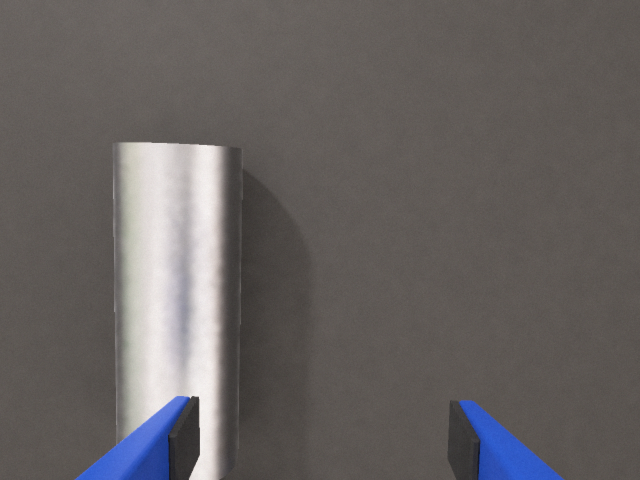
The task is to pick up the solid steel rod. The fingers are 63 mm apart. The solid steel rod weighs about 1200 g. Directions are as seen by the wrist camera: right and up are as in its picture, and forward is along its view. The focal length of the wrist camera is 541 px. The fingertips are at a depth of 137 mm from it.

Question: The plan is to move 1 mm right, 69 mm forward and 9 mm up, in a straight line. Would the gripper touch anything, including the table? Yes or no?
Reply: Yes

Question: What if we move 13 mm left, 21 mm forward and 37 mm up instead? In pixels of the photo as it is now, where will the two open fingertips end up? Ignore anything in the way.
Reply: [170, 273] and [385, 276]

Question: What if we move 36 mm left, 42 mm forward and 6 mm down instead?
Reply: [120, 399] and [310, 402]

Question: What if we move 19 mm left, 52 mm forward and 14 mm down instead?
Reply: [179, 414] and [358, 417]

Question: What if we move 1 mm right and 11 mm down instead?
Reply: [204, 468] and [452, 473]

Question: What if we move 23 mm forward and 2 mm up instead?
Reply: [217, 391] and [429, 394]

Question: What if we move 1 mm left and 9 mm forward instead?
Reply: [205, 413] and [437, 416]
